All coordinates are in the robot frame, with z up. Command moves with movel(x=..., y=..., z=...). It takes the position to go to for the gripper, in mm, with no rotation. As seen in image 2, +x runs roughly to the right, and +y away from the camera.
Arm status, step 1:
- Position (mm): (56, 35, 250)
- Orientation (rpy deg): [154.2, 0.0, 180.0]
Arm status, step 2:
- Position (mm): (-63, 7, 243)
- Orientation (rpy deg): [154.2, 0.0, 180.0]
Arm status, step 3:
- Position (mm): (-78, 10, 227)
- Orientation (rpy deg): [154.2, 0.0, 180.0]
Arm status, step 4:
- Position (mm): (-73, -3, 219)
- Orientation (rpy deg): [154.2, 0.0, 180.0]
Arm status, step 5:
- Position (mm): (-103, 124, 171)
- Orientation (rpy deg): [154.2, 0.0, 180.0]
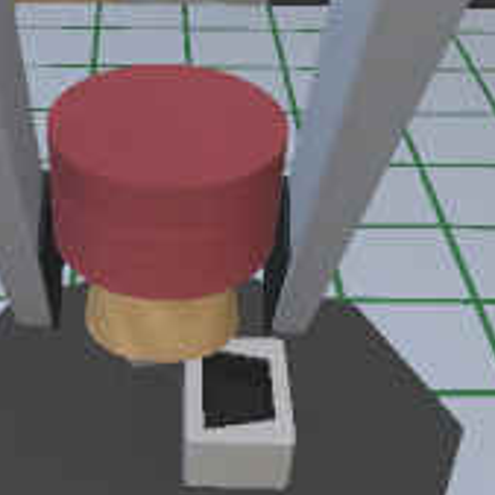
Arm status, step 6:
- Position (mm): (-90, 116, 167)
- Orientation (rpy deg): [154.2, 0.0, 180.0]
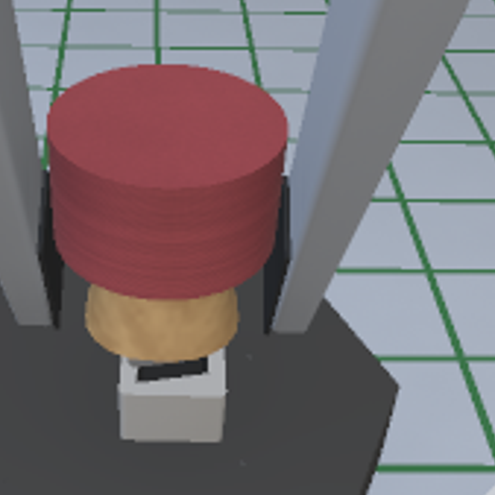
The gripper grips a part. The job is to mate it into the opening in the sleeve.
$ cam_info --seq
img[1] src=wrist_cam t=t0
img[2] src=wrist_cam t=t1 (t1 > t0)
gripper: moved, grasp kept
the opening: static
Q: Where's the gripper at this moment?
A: (-90, 116, 167)
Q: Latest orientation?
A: [154.2, 0.0, 180.0]
